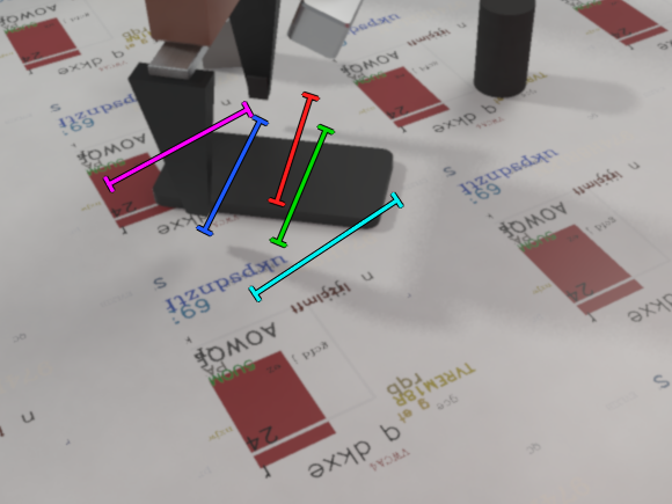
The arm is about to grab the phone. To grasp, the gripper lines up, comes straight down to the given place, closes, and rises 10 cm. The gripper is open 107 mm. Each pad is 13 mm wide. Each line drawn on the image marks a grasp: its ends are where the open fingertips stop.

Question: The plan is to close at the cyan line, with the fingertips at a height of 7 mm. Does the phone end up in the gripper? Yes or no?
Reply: No
